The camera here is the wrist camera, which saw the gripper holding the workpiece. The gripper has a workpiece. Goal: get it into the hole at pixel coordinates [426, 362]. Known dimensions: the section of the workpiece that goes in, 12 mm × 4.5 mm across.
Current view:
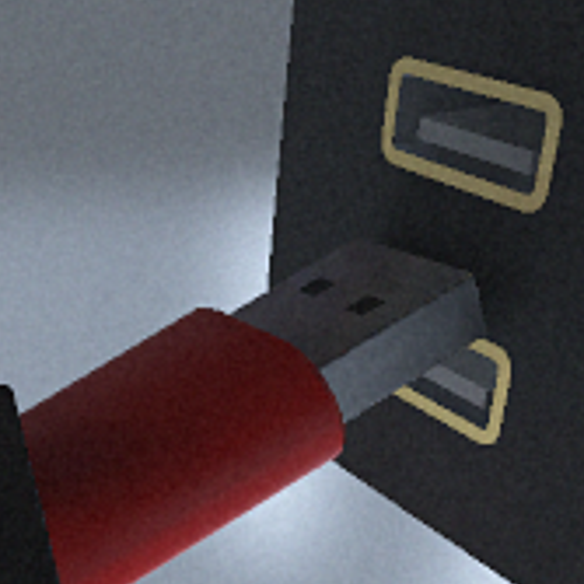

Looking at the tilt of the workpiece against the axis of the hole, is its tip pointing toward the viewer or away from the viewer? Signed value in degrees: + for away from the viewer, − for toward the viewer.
-12
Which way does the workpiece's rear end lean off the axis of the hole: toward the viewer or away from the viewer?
away
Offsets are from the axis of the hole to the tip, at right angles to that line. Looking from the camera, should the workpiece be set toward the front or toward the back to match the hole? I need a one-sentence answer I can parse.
It should be set toward the back.
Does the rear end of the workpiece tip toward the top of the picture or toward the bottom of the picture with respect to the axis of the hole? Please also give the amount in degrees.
down, 18 deg
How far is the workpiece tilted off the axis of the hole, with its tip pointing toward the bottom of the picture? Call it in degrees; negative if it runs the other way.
-18
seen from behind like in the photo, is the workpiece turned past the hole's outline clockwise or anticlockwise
anticlockwise
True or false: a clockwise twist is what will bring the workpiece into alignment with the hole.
True
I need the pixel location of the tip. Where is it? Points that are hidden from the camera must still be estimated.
[420, 281]
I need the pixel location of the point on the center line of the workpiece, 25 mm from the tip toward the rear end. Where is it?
[98, 478]
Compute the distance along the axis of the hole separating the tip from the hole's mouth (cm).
0.12 cm
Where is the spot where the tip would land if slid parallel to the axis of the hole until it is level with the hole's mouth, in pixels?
[435, 278]
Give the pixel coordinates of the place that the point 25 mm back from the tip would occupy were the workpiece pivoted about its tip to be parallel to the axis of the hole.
[80, 355]
